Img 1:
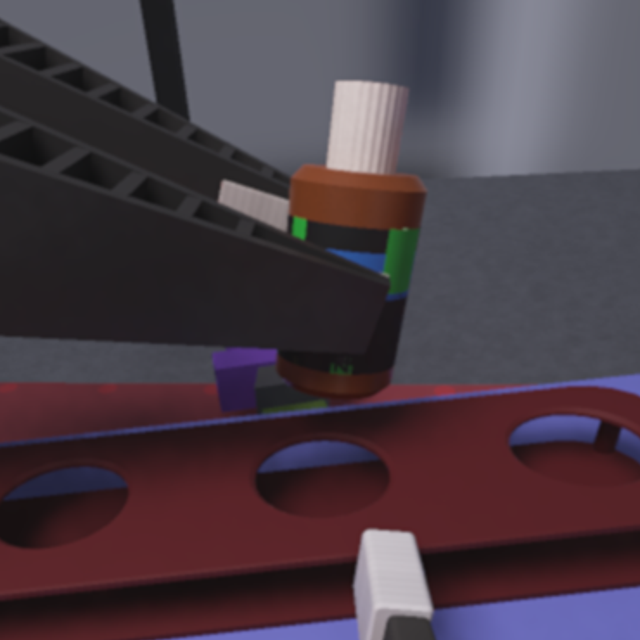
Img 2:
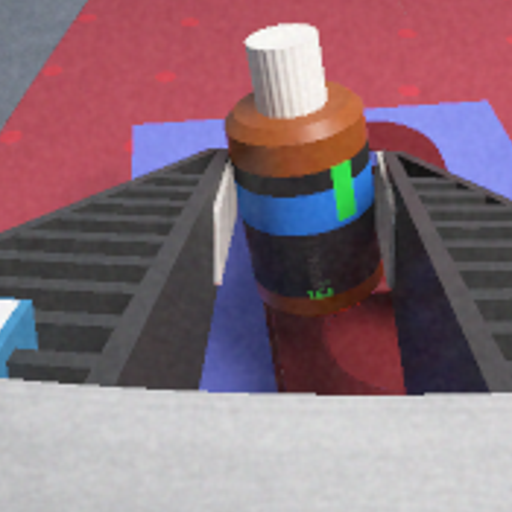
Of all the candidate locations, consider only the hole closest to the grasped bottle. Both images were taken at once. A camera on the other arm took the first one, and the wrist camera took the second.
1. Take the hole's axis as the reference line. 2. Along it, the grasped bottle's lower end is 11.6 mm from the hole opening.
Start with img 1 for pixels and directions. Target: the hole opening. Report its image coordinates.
(321, 471)
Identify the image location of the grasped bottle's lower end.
(331, 382)
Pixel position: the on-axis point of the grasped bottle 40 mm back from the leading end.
(362, 156)
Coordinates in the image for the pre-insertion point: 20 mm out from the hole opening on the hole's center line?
(318, 380)
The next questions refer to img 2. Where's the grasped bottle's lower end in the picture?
(320, 284)
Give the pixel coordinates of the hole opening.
(397, 333)
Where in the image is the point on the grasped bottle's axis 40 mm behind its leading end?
(289, 91)
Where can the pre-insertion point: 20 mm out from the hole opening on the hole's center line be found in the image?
(406, 260)
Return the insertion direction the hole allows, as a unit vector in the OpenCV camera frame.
[-0.02, 0.84, 0.54]
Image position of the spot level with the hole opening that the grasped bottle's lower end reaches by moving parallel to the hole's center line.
(319, 325)
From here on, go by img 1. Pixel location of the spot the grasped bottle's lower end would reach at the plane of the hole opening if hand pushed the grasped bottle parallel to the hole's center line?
(332, 430)
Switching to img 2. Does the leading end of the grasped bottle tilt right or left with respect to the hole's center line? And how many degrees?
Right, 10 degrees
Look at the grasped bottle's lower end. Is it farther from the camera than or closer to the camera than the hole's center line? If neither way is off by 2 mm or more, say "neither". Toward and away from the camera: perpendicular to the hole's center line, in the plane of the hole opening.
neither
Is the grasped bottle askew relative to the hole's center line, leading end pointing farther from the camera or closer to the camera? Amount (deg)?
Closer, 8 degrees
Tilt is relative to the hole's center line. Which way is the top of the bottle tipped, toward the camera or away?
away
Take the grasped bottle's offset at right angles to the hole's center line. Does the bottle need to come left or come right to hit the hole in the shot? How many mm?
Right, 15.4 mm
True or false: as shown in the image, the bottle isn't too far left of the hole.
False
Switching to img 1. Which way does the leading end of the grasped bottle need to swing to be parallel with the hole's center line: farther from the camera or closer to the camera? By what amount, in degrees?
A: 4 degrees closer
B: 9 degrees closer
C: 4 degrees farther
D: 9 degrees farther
D
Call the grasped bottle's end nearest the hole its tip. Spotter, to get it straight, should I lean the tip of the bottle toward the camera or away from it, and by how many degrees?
Away from the camera, 9°
